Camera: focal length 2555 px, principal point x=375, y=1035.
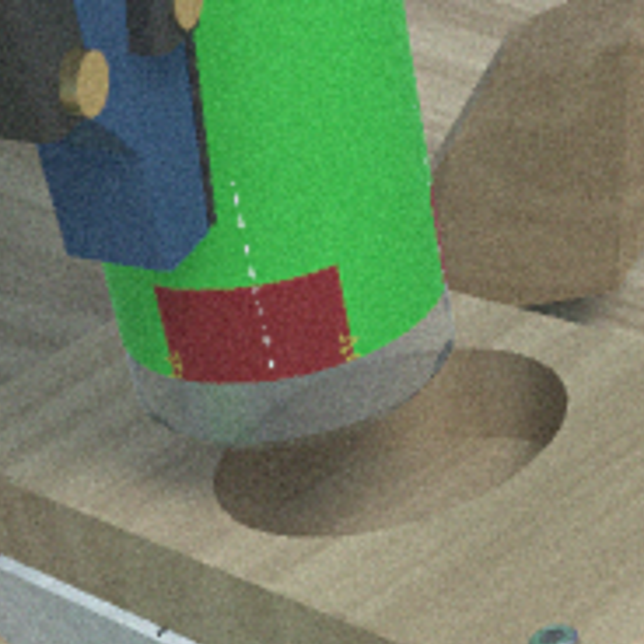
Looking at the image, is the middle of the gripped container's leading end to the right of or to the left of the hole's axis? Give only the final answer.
left
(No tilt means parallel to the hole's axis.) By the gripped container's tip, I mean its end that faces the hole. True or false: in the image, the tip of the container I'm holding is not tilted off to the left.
False
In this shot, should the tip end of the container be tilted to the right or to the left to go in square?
It should be tilted to the right.
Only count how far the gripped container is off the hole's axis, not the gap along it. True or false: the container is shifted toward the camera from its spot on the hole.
False
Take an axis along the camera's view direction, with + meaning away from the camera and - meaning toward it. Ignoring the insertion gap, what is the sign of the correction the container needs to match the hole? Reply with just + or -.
-
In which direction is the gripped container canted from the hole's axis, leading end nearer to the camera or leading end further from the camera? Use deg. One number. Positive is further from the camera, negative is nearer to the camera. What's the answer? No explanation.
3
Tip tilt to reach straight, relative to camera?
3° toward the camera.
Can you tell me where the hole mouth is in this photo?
x=388, y=438
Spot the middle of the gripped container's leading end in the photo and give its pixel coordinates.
x=298, y=376
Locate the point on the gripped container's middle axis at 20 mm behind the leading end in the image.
x=256, y=171
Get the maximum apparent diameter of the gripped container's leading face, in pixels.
279
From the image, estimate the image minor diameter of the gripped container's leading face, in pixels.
131
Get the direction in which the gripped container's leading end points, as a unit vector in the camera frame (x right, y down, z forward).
[0.16, 0.73, 0.67]
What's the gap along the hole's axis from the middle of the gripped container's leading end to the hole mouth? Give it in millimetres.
7 mm
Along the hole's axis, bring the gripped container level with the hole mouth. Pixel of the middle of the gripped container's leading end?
x=318, y=443
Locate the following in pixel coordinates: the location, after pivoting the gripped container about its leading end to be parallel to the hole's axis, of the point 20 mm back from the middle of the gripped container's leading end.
x=237, y=172
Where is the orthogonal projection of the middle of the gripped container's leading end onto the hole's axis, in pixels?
x=369, y=370
